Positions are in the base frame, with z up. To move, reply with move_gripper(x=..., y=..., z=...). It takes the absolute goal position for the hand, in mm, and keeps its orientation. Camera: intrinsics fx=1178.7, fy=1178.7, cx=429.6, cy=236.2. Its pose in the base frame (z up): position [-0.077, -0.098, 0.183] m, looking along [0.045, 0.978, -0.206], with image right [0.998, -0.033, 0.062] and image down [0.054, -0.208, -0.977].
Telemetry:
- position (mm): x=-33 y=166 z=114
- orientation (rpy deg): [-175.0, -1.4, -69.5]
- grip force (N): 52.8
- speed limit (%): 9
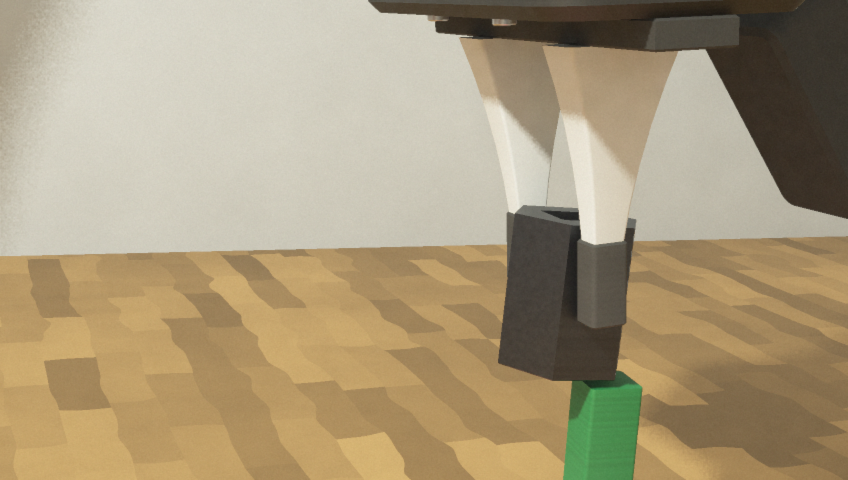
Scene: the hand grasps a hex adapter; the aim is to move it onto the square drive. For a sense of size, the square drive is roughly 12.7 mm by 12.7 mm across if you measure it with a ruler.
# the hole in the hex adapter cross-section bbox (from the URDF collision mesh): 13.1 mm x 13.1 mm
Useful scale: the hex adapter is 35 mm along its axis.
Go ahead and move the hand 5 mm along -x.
move_gripper(x=-38, y=166, z=114)
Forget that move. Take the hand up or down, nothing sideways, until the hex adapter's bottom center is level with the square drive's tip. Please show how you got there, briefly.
Now at x=-33 y=166 z=114
Move by x=0 y=0 z=-2
x: -33 + 0 = -33
y: 166 + 0 = 166
z: 114 - 2 = 112
Final answer: move_gripper(x=-33, y=166, z=112)
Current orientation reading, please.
[-175.0, -1.4, -69.5]
